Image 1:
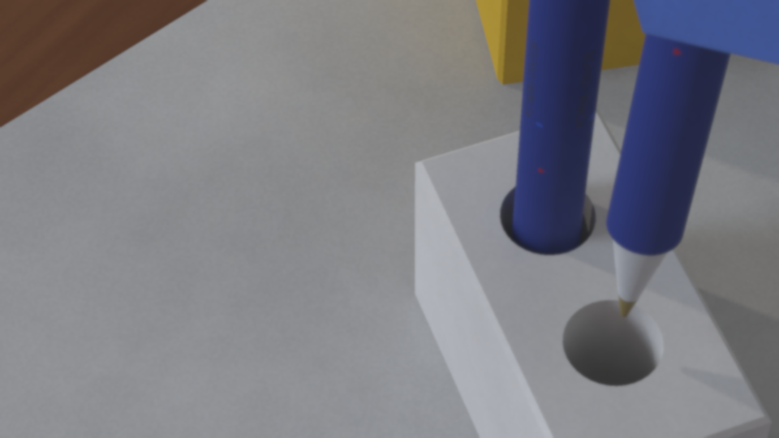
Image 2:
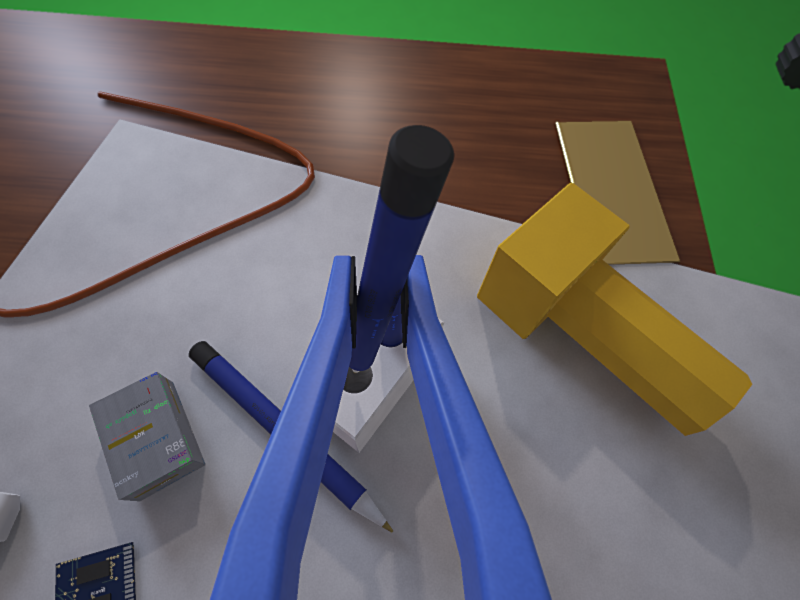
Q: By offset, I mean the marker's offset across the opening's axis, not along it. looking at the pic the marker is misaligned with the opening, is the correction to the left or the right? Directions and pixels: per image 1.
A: to the left
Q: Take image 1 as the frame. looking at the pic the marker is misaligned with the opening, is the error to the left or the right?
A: to the right
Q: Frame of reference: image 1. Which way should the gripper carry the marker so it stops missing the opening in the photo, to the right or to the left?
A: It should carry it to the left.
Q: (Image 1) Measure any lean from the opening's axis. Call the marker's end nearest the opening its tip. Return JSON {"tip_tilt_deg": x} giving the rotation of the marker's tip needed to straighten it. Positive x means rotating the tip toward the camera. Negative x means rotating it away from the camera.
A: {"tip_tilt_deg": -7}
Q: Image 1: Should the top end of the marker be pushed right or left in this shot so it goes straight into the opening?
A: Left.
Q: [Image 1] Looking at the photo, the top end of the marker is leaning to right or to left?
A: right
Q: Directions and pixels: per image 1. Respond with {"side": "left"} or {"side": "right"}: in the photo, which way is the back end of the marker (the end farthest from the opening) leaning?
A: {"side": "right"}
